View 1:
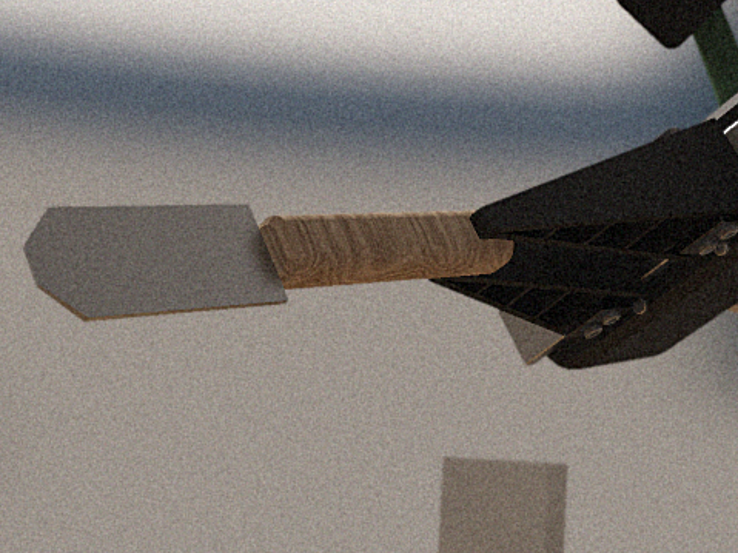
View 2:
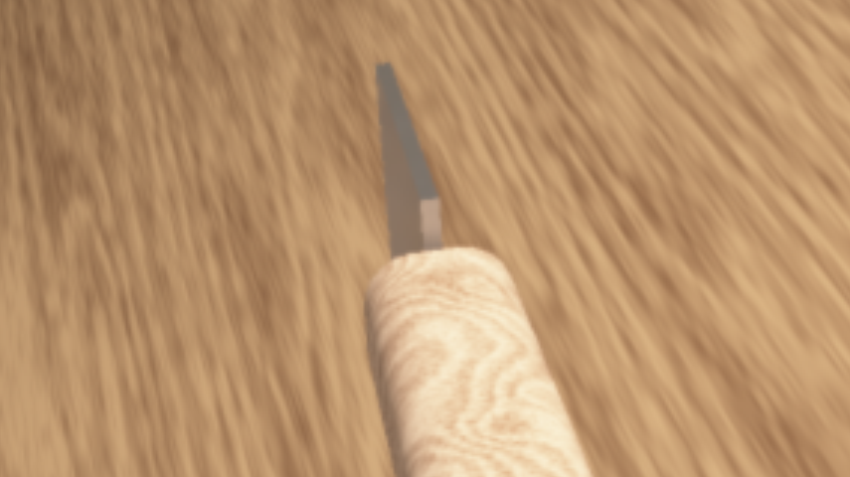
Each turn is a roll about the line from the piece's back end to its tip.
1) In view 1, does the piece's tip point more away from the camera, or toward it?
Toward

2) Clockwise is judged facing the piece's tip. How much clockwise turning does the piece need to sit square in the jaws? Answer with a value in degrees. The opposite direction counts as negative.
-3

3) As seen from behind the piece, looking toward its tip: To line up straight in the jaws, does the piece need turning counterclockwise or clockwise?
Clockwise
